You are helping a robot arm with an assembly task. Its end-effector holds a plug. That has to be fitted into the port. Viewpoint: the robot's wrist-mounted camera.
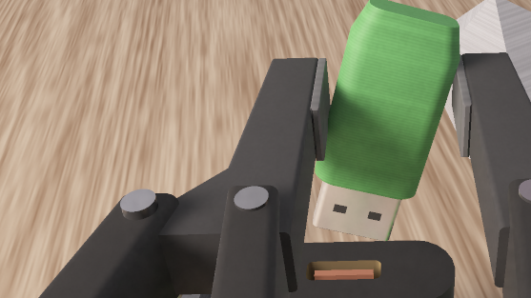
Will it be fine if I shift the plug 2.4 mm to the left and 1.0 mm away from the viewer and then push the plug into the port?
Not yet. Swing the plug's top 18 degrees to the left and 10 degrees toward the viewer, pivoting on its leading end. Then make that move, and guide it straight in.
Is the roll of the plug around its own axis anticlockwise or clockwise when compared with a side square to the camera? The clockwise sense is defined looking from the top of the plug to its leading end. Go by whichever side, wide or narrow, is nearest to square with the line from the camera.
Anticlockwise
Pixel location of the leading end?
(350, 227)
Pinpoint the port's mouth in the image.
(343, 270)
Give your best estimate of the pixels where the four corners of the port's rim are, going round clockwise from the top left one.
(307, 261), (380, 260), (380, 278), (305, 280)
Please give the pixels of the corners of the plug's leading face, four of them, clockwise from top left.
(313, 213), (388, 228), (389, 242), (311, 226)
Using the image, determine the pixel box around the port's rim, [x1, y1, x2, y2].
[305, 260, 380, 280]
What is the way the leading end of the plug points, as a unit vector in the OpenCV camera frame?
[-0.26, 0.89, 0.37]
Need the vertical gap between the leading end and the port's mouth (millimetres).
13.8
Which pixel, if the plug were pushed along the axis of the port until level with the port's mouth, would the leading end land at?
(354, 272)
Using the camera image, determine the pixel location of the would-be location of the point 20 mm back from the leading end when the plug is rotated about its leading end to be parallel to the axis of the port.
(345, 153)
